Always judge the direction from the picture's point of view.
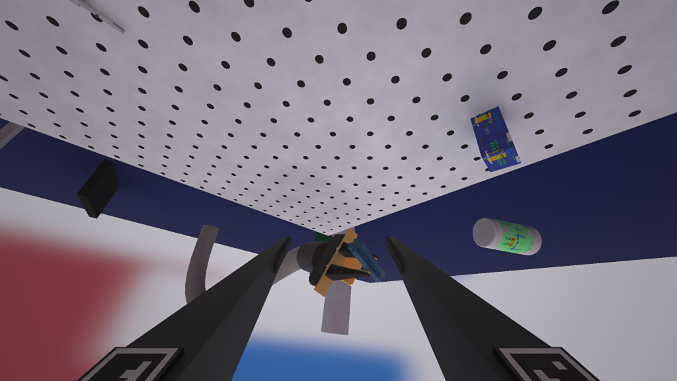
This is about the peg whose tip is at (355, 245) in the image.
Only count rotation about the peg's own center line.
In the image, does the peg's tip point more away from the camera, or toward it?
toward
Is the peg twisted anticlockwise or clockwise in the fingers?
anticlockwise
